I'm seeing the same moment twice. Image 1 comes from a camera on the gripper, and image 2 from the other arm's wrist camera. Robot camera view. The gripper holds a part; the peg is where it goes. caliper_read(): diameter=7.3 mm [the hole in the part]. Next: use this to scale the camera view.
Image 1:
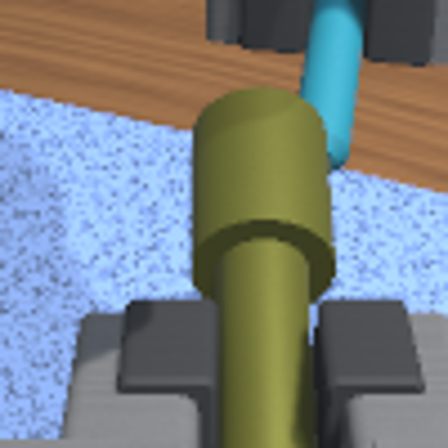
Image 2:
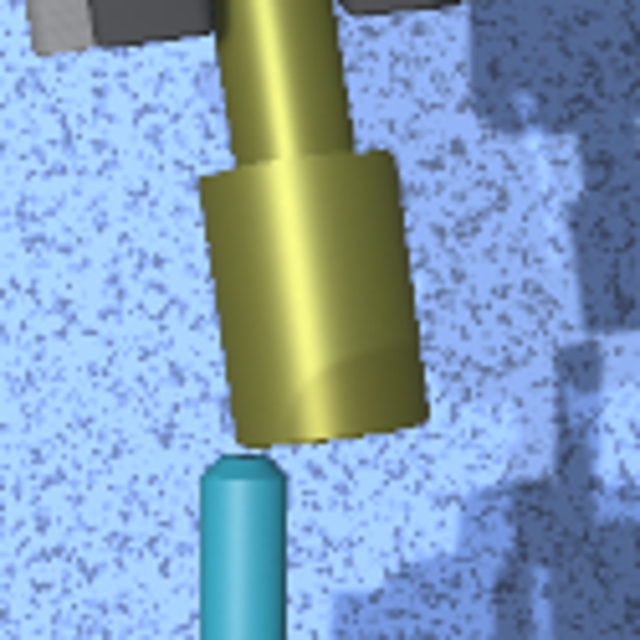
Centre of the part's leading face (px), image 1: (259, 136)

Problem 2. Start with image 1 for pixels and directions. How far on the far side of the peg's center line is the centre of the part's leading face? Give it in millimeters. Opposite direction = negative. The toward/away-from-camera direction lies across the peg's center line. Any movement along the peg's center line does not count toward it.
-4.2
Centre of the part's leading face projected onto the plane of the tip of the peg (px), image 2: (333, 462)
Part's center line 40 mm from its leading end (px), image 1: (267, 432)
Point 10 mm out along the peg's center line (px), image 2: (245, 325)
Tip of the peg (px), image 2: (244, 455)
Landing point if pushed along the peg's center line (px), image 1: (261, 123)
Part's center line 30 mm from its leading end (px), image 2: (276, 33)

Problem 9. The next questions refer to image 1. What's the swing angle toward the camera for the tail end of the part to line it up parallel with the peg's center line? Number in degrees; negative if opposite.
0
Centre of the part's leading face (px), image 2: (333, 433)
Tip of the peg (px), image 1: (317, 161)
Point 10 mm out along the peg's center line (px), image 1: (308, 223)
